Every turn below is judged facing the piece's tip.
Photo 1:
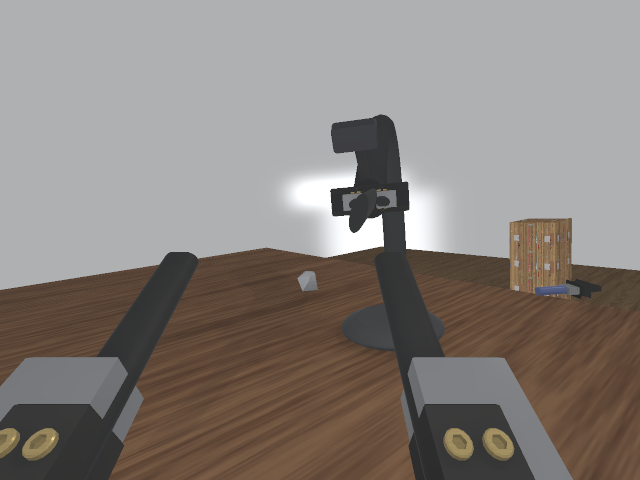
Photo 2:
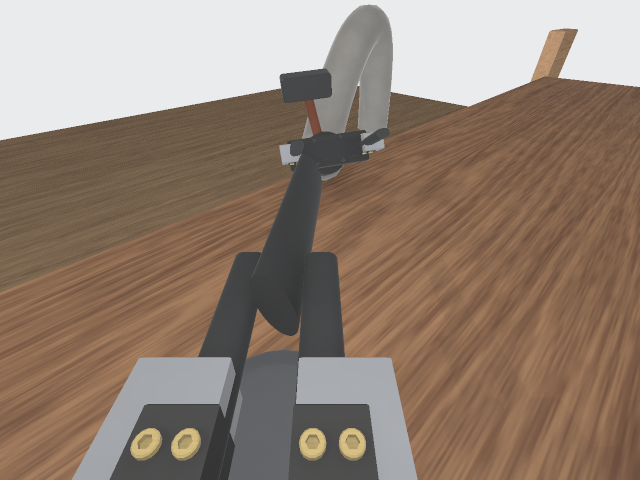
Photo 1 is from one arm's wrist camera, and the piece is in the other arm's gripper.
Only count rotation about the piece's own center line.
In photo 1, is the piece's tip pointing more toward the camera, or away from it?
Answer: Toward
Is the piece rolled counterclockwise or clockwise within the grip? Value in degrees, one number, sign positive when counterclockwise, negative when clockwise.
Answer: -20
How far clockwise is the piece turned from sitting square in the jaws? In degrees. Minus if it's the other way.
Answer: 20
